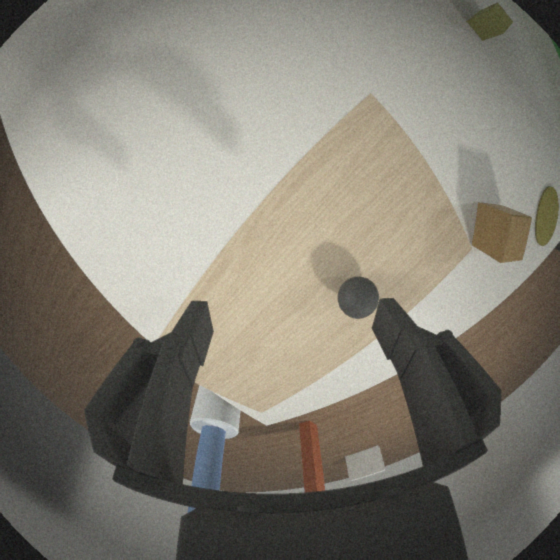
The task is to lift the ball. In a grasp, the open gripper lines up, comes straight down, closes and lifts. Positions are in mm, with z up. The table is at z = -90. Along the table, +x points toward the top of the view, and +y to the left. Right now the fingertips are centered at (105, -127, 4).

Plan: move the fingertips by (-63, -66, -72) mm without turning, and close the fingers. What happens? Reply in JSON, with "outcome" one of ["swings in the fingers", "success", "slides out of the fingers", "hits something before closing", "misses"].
{"outcome": "slides out of the fingers"}
